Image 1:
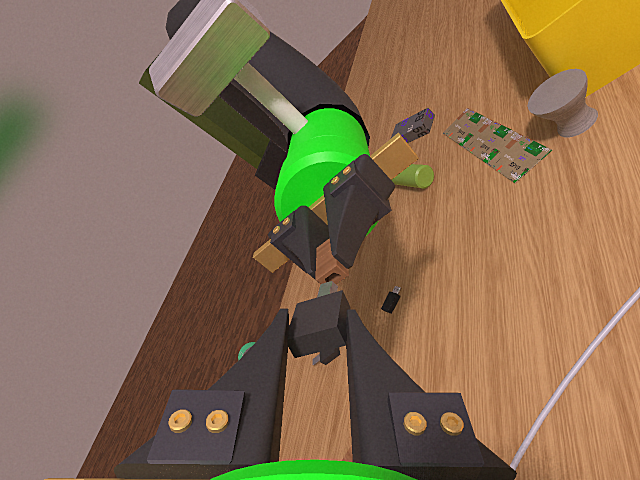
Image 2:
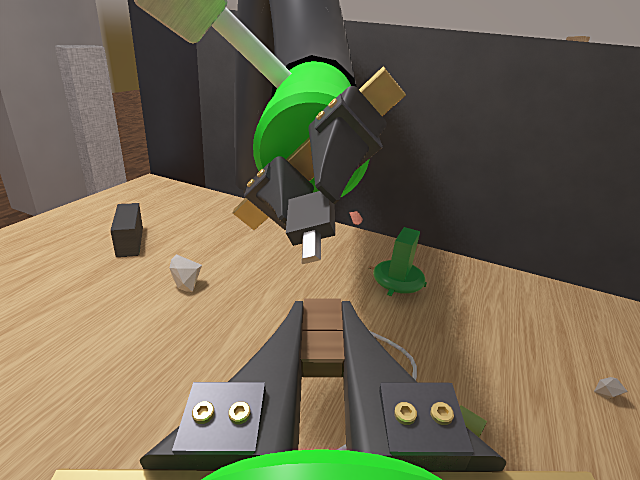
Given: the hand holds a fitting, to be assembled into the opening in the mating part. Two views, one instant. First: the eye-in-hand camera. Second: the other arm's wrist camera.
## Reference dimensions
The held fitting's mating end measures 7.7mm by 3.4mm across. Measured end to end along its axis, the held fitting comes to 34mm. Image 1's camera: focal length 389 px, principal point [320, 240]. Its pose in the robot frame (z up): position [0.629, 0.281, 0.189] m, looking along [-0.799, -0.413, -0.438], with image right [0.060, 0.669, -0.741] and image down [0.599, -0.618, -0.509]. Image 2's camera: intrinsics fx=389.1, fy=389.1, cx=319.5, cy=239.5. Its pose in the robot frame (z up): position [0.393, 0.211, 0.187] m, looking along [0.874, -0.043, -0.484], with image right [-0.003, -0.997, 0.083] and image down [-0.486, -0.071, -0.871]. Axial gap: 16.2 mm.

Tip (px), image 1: [327, 285]
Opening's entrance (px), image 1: [332, 278]
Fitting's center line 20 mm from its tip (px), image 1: [321, 315]
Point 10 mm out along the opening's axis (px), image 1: [332, 292]
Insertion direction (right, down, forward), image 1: [0.01, -0.54, 0.84]
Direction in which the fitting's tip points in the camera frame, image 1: [0.14, -0.42, 0.90]
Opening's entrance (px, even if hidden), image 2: [322, 306]
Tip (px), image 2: [309, 259]
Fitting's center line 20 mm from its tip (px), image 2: [311, 223]
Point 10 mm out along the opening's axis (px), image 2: [322, 287]
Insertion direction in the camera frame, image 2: [-0.01, 0.57, -0.82]
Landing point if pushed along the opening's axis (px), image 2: [308, 289]
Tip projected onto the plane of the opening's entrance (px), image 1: [327, 261]

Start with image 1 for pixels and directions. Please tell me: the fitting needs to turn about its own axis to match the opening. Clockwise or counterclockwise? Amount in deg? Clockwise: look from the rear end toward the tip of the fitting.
19 degrees counterclockwise

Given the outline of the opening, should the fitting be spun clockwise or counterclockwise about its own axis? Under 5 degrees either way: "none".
Counterclockwise

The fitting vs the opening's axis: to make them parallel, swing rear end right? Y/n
Yes

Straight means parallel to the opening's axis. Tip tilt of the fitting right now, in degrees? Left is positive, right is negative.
-7°

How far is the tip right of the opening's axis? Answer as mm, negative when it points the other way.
-1.8

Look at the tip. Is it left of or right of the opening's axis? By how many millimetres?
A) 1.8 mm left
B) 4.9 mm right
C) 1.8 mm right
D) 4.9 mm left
A

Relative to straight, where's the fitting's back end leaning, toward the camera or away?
It's leaning toward the camera.

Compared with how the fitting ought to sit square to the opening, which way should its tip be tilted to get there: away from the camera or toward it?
Toward it

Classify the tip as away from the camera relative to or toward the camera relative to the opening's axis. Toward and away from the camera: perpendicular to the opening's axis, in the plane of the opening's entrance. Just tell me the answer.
Toward

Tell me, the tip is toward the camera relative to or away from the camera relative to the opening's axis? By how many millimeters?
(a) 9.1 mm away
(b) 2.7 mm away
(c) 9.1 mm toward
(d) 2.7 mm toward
c

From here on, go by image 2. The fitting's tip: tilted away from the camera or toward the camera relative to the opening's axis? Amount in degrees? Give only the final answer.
10 degrees away

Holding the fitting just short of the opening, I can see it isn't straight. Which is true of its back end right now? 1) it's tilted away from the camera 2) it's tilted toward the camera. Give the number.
2

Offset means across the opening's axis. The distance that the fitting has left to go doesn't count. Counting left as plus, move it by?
-4.9 mm

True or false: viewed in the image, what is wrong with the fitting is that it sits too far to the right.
False
